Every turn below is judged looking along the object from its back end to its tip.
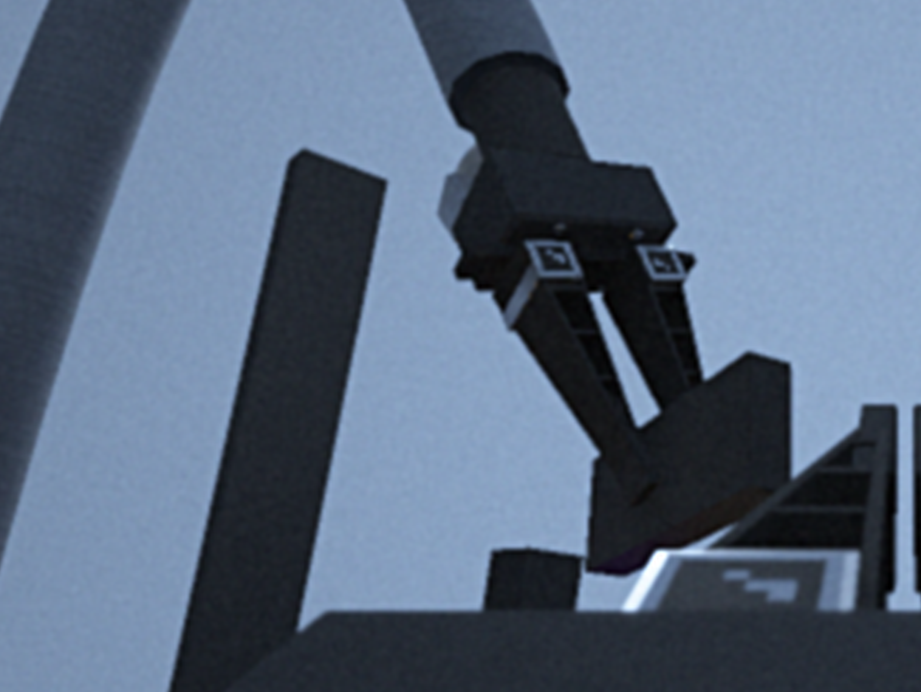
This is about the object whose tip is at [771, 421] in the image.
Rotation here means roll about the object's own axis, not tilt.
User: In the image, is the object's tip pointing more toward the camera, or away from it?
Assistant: Toward
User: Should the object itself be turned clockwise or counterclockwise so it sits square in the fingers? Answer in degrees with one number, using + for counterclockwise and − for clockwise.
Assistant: -18
